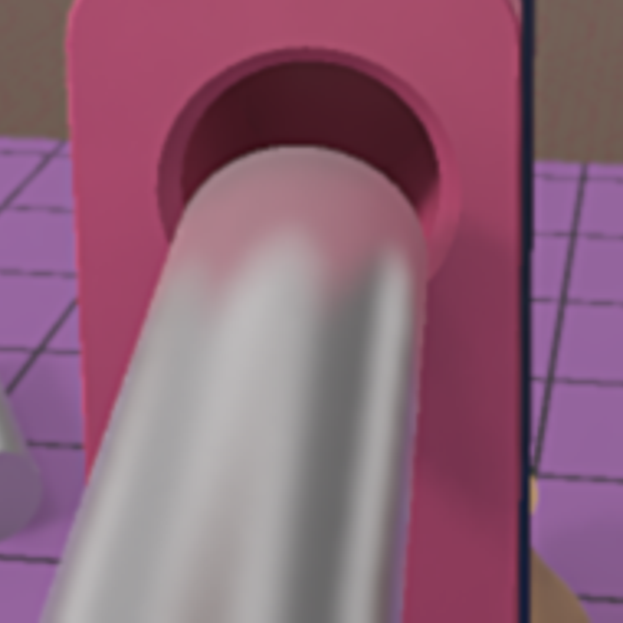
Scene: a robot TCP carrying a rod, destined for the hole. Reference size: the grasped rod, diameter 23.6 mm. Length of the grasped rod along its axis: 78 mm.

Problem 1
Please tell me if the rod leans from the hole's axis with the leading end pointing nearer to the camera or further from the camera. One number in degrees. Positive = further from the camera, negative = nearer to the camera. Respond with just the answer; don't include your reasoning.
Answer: -4
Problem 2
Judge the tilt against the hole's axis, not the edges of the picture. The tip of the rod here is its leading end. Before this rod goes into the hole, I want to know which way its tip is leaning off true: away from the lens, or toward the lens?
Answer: Toward the lens
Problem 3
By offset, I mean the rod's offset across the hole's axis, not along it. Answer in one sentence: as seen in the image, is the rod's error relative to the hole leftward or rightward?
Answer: Its error is rightward.
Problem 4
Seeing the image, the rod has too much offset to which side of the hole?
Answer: The right
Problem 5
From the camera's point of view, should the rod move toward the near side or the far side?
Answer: Toward the near side.
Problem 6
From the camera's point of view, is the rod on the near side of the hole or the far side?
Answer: The far side.
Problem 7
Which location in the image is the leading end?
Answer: (301, 263)
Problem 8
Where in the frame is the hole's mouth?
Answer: (308, 192)
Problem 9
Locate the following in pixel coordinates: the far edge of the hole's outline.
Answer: (278, 310)
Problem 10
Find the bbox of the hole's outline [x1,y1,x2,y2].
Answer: [177, 68, 439, 313]
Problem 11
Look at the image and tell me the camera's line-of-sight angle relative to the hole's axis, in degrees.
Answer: 23 deg
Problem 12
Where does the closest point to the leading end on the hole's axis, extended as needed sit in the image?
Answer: (301, 221)
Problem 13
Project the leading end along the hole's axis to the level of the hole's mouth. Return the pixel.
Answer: (309, 232)
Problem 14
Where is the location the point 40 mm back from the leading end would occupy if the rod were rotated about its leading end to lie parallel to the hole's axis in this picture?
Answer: (240, 504)
